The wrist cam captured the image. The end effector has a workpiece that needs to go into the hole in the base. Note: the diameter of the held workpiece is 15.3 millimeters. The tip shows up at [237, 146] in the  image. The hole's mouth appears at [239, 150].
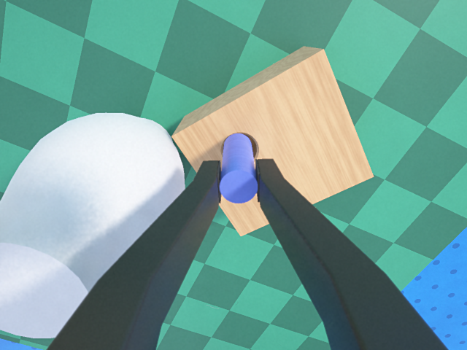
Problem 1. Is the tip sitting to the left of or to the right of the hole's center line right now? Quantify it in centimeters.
left, 0.12 cm
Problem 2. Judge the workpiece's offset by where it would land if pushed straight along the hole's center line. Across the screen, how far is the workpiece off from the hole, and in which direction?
1.2 mm to the left
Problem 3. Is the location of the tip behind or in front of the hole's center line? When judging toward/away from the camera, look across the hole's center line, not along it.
in front
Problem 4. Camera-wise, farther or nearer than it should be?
Nearer
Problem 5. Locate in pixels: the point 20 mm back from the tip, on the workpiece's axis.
[238, 161]
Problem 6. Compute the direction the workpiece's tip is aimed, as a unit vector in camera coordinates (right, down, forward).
[0.00, -0.44, 0.90]
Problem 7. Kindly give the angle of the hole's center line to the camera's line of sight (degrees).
21°
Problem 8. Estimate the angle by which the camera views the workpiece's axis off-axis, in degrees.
20°
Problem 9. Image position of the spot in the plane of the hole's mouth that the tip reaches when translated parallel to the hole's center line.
[237, 145]
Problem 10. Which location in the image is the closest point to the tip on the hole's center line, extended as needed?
[240, 152]
